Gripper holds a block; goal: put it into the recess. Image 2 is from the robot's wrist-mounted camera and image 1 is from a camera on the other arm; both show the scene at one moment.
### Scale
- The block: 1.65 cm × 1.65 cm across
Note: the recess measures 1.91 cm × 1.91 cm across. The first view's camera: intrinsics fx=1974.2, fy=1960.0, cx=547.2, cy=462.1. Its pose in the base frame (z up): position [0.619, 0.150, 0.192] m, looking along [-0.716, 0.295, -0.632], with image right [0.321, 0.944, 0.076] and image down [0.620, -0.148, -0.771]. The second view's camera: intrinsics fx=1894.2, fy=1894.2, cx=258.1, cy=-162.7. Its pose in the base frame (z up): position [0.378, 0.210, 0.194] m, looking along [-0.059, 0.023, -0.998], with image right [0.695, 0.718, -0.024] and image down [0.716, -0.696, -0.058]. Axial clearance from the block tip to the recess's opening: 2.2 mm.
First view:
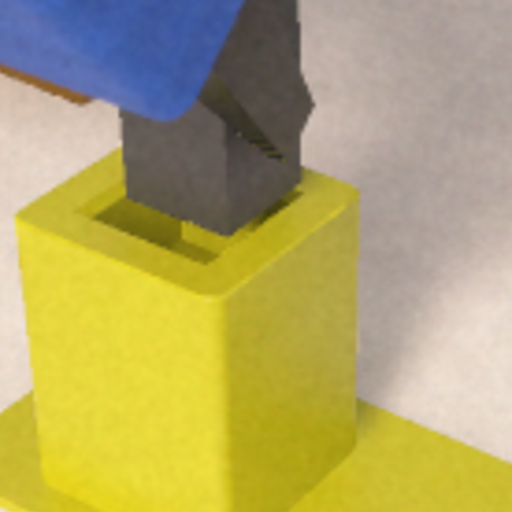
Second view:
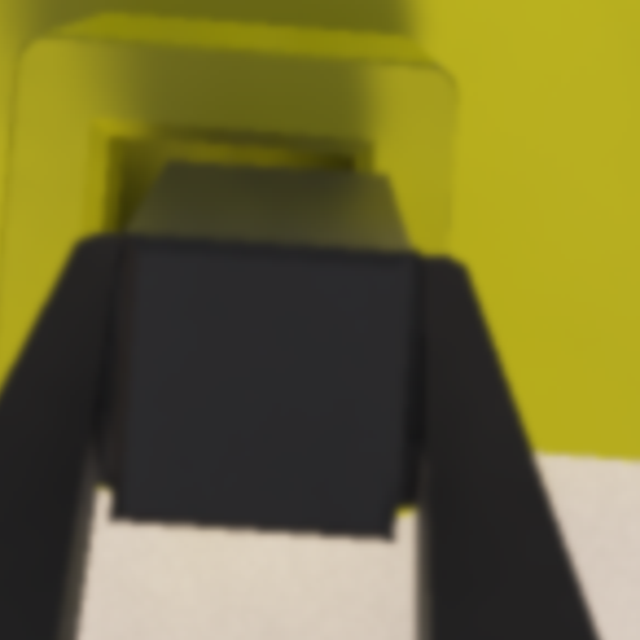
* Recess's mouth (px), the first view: (190, 202)
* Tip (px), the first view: (215, 195)
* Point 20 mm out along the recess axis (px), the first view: (184, 69)
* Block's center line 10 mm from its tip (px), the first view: (212, 130)
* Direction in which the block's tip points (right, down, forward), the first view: [-0.07, 0.76, 0.64]
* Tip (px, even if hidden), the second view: (271, 276)
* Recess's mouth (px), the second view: (221, 273)
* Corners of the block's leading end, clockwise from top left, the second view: (179, 170), (375, 183), (364, 382), (167, 368)
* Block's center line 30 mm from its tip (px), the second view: (262, 371)
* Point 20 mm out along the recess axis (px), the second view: (208, 325)
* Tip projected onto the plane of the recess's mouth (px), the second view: (272, 270)
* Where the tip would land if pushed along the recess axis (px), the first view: (215, 209)

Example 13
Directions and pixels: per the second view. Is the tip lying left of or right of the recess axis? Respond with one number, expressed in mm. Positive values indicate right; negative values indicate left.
3.9

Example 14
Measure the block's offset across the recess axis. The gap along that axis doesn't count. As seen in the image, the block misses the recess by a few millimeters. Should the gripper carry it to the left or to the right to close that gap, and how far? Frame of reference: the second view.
To the left, 3.9 mm

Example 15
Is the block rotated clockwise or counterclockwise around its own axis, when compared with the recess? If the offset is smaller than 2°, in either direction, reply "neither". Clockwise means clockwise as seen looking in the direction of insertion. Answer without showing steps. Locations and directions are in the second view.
neither

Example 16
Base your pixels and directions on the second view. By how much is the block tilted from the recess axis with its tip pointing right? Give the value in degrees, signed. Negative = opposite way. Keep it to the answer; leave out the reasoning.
0

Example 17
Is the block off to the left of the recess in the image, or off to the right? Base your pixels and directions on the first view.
It's off to the right.

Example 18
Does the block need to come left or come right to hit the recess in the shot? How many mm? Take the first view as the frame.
Left, 3.3 mm
